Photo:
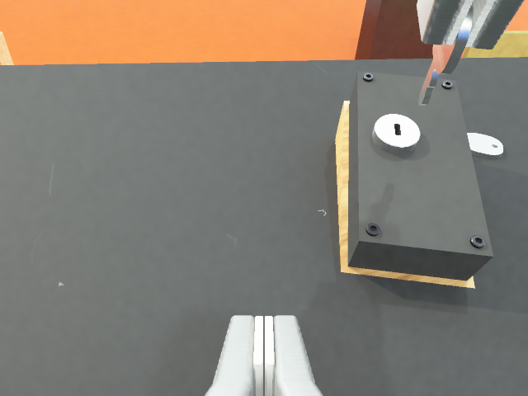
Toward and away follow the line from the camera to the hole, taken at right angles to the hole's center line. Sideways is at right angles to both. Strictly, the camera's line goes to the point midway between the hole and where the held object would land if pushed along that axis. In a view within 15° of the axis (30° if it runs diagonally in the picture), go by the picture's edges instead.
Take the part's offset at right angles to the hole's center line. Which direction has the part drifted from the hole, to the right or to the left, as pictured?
It has drifted to the right.
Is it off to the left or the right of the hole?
right
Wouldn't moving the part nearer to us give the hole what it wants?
No
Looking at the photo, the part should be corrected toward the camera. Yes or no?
No
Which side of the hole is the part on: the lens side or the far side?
the lens side
